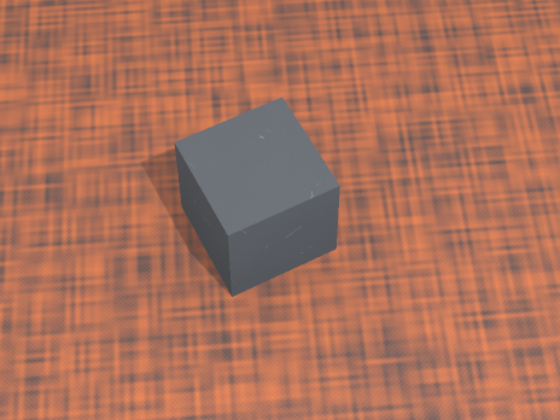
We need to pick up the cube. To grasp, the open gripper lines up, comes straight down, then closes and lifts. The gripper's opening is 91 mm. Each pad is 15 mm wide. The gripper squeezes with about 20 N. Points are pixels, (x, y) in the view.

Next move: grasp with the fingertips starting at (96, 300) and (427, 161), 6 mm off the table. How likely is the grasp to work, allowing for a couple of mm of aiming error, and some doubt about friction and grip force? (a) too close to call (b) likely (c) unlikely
b
